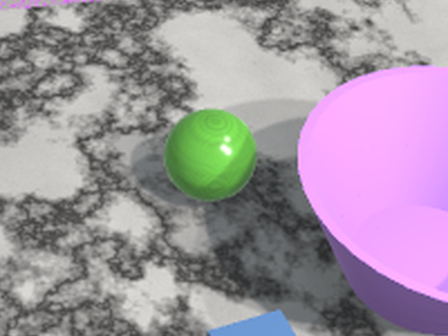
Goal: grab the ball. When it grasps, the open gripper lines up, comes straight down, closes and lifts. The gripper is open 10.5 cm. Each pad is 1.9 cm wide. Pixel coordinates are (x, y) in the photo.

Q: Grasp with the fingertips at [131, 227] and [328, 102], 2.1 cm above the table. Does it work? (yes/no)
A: yes
